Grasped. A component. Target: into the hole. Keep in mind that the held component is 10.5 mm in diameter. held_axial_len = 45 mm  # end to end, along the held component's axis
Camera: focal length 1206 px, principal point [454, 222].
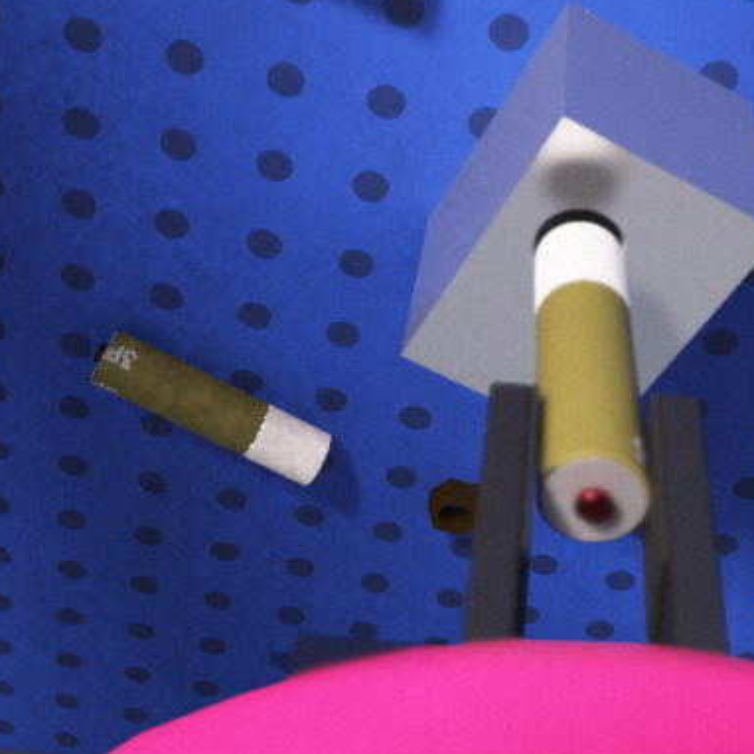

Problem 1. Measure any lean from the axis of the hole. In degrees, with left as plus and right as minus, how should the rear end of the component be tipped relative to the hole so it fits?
+2°
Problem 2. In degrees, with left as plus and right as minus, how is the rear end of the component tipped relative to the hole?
-2°
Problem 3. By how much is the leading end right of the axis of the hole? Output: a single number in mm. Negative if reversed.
0.0
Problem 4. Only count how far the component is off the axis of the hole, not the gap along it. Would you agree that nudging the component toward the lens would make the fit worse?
Yes
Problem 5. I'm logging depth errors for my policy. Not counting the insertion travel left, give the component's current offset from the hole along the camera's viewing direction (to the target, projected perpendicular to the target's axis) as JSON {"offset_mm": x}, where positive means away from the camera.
{"offset_mm": -4.3}
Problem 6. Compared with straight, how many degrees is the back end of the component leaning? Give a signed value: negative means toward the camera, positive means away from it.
-6°
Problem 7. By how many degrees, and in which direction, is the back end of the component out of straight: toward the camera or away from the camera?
6°, toward the camera
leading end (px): [579, 259]
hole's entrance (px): [579, 247]
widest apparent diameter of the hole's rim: 92 px
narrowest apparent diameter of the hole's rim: 75 px
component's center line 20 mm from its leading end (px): [584, 351]
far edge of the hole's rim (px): [578, 284]
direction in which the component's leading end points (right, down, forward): [0.06, -0.47, 0.88]
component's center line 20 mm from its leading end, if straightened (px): [577, 366]
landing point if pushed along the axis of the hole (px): [579, 219]
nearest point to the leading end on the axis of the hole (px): [578, 287]
